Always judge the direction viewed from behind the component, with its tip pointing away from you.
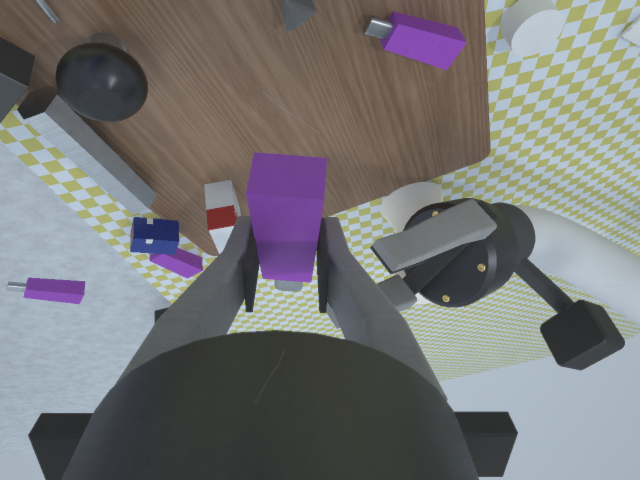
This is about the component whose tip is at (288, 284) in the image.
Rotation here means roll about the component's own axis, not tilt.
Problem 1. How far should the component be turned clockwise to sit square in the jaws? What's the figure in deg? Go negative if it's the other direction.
-4
